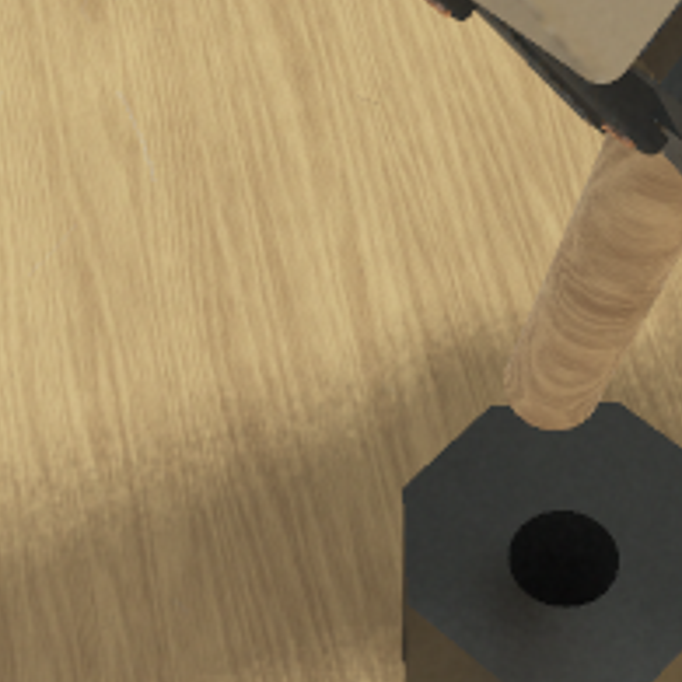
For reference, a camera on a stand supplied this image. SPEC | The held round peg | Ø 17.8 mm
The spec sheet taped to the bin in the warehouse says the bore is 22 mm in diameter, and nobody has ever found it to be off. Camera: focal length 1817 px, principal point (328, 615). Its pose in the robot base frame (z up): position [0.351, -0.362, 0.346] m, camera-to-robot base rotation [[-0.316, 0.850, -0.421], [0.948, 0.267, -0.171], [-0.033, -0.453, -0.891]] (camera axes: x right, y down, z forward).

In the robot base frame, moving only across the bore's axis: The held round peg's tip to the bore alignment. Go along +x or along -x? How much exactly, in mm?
12.3 mm +x
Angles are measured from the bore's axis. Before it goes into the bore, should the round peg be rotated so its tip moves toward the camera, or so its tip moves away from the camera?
It should be rotated so its tip moves toward the camera.
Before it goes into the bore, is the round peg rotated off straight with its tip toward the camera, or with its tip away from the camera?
It's rotated with its tip away from the camera.
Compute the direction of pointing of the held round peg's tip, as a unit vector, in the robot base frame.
[-0.10, -0.17, -0.98]
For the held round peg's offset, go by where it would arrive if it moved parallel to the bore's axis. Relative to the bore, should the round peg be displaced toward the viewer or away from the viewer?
Toward the viewer
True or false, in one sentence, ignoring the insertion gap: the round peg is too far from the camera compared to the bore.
True, it is too far from the camera.
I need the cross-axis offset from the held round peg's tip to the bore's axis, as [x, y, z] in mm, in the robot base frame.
[12.3, 8.9, 0.0]
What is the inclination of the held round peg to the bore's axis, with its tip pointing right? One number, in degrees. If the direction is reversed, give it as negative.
-9
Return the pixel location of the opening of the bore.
(563, 558)
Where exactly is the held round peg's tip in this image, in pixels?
(551, 385)
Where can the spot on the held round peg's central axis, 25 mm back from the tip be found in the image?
(583, 322)
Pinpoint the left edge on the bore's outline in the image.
(508, 550)
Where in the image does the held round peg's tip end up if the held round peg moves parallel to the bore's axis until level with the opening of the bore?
(536, 495)
